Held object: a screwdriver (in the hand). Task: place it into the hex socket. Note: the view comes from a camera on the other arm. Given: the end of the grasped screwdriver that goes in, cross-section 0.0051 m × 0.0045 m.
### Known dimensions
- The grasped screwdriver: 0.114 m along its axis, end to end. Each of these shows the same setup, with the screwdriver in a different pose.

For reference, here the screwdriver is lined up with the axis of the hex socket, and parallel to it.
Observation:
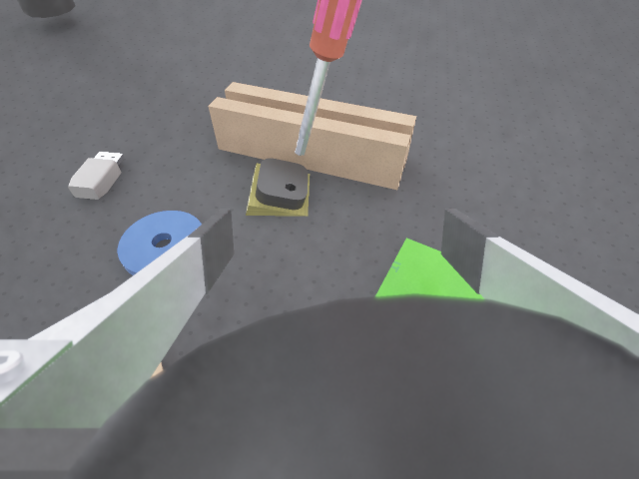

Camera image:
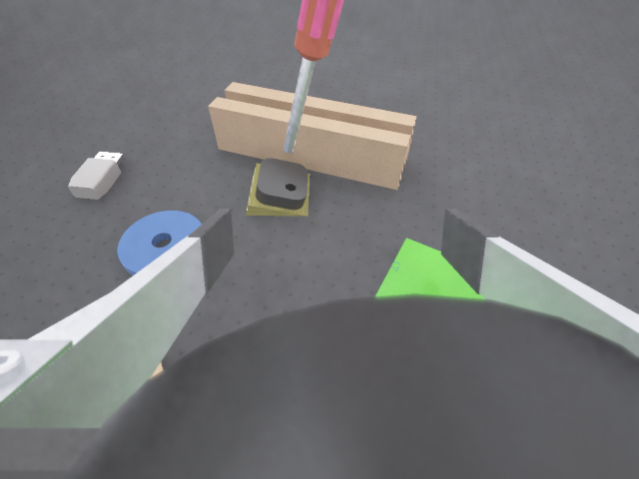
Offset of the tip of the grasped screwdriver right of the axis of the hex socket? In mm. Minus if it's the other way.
-5.6
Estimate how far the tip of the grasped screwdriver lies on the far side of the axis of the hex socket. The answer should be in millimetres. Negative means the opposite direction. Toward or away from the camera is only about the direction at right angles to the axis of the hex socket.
2.1
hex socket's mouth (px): [290, 186]
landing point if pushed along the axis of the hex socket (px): [280, 181]
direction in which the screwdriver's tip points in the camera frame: [-0.25, 0.62, 0.75]

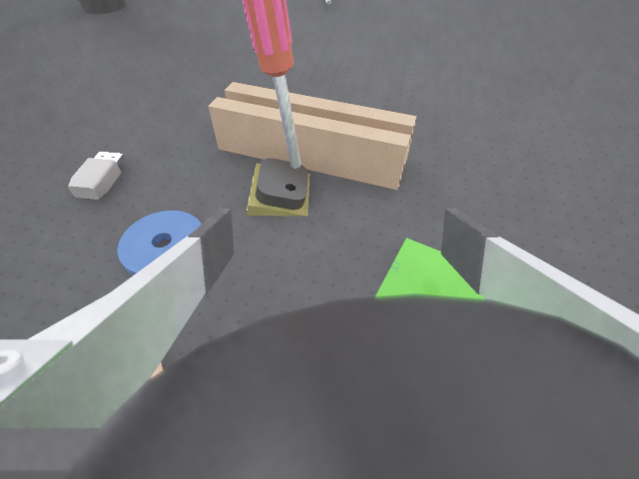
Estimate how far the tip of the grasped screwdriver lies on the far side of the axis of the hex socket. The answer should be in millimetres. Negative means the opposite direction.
0.1
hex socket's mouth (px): [290, 186]
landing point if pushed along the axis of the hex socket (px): [290, 186]
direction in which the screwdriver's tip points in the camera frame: [0.10, 0.66, 0.74]

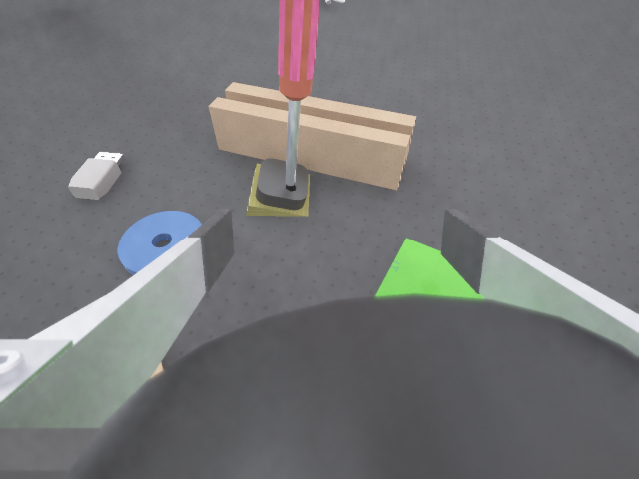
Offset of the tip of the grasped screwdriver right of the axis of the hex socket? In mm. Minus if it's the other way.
-0.9
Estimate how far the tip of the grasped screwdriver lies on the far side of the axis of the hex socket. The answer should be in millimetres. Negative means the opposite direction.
-1.4
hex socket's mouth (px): [290, 186]
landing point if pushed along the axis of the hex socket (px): [288, 188]
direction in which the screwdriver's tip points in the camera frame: [-0.10, 0.68, 0.73]

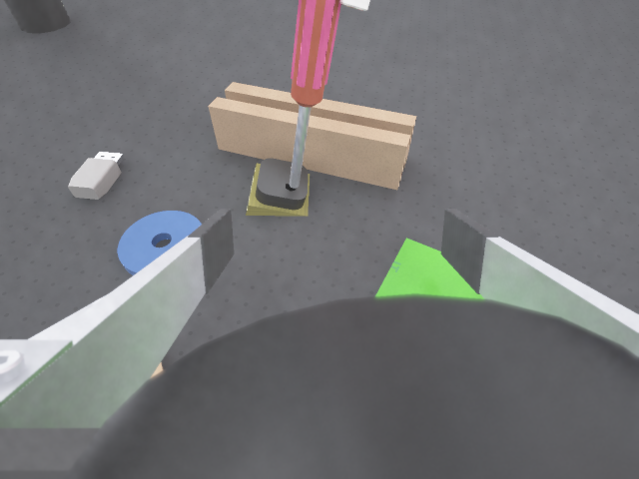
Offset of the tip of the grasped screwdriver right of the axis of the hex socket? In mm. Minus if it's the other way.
1.4
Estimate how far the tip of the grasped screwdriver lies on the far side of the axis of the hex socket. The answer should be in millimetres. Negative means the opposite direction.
-0.4
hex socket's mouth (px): [290, 186]
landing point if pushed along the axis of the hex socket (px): [293, 188]
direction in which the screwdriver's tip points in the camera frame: [-0.16, 0.66, 0.73]

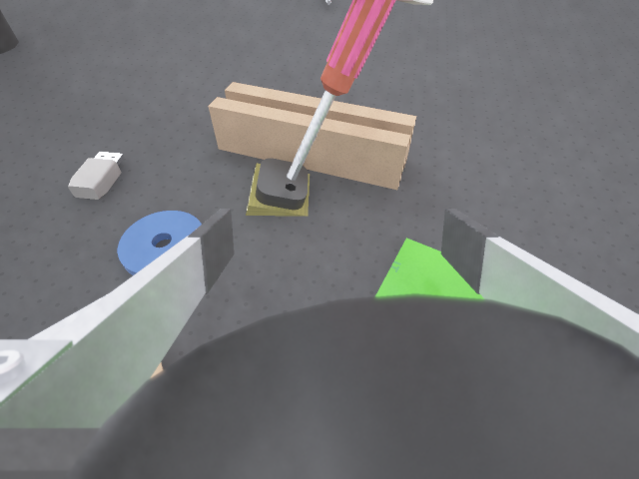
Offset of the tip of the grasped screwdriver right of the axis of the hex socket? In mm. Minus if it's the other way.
-1.1
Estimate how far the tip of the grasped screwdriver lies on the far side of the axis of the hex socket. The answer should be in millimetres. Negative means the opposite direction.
-1.1
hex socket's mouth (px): [290, 186]
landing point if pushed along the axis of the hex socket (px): [288, 187]
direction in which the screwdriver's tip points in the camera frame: [-0.42, 0.73, 0.54]

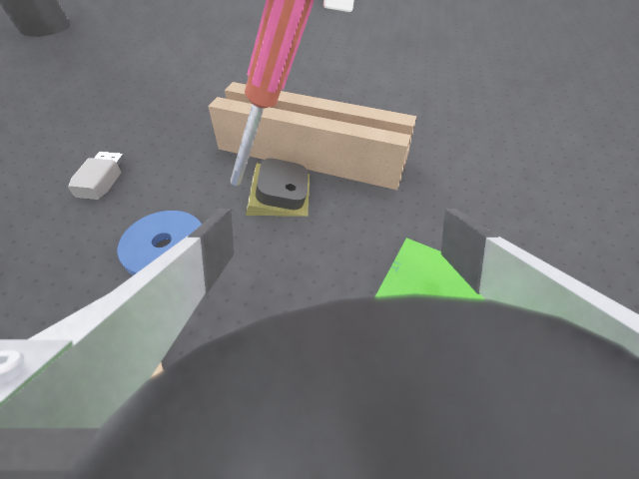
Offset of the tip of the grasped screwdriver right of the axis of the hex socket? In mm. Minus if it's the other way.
-27.6
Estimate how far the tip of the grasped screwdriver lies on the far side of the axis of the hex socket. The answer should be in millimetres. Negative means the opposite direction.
-5.7
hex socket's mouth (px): [290, 186]
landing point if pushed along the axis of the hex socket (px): [235, 183]
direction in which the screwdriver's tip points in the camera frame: [-0.37, 0.61, 0.70]

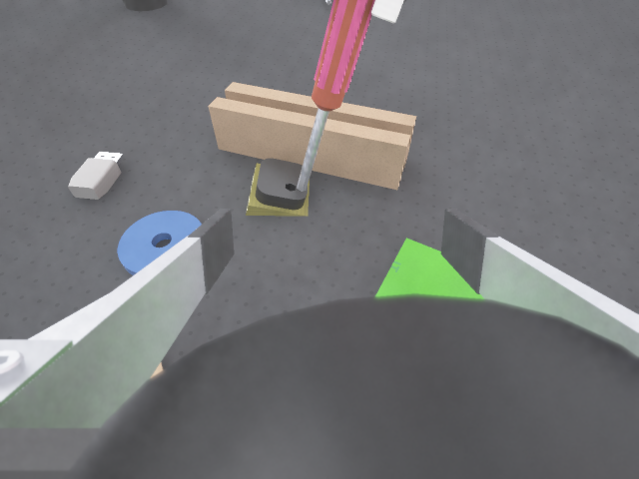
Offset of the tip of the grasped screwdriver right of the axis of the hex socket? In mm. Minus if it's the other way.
5.4
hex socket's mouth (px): [290, 186]
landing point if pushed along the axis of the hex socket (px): [301, 189]
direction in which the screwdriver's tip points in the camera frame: [-0.26, 0.68, 0.68]
